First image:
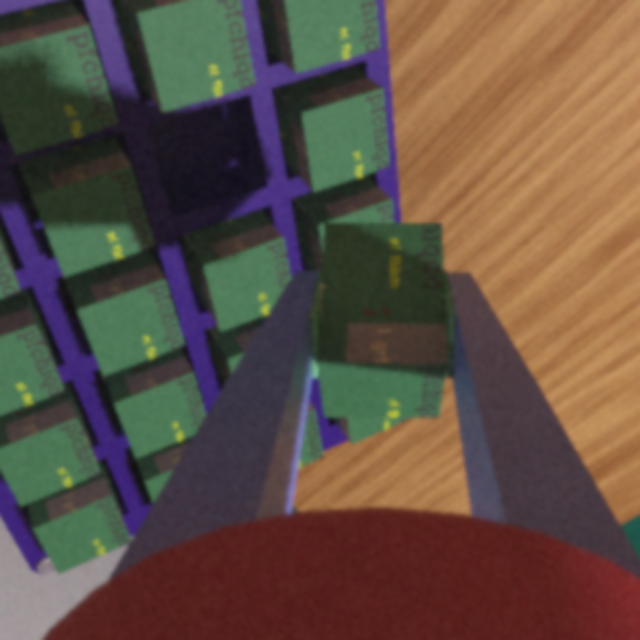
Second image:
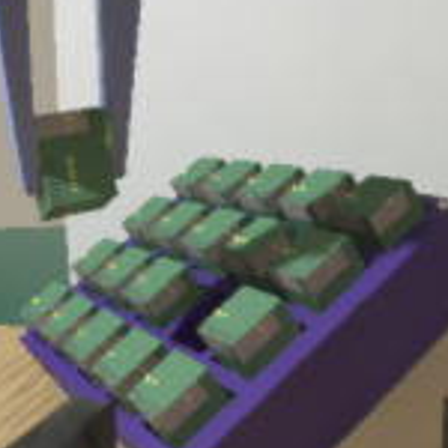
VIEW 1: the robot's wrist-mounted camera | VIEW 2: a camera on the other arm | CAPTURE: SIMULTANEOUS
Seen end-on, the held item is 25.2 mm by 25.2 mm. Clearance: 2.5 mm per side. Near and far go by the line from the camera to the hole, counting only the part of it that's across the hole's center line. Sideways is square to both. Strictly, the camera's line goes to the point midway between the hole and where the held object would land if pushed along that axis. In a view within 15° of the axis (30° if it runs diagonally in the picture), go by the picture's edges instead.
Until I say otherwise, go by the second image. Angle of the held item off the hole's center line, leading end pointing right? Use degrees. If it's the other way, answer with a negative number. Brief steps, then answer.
Leading end at [78, 208]
30 mm back along its center line: [61, 131]
If it were straight, that would be at [31, 144]
The difference has a component of 31.8 px right
At about 2.79 px/mm, that's 31.8 / 2.79 = 11.4 mm
Its rear end leans asin(11.4 / 30) = 22° that way, so its leading end points left
=> -22

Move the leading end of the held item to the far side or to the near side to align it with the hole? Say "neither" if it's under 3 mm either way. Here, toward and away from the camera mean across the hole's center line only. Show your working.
The second image: leading end at [78, 208], hole at [210, 321]
The first image: leading end at [383, 256], hole at [210, 157]
Let g be the gap along the axis, d the offset away from the second image's camera, and s the offset to the right in the second image
s ≈ -15.7 mm
In the second image it looks 61.7 mm out along the axis: 0.88 g + 0.48 d + 0.01 s = 61.7
In the first image it looks 16.5 mm across the axis (right is positive): -0.6 d - 0.8 s = 16.5
Solving: g = 73.9 mm, d = -6.6 mm
=> Far side

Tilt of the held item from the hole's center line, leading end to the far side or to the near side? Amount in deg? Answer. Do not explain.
28 deg to the near side
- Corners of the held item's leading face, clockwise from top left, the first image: [324, 222], [442, 223], [435, 287], [330, 286]
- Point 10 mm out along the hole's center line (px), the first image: [222, 172]
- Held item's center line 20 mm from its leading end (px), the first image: [382, 332]
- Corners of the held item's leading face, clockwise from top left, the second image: [50, 207], [119, 194], [103, 209], [40, 222]
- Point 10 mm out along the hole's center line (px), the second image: [197, 303]
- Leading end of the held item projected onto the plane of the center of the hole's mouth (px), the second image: [183, 350]
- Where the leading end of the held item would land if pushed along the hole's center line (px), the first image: [263, 132]
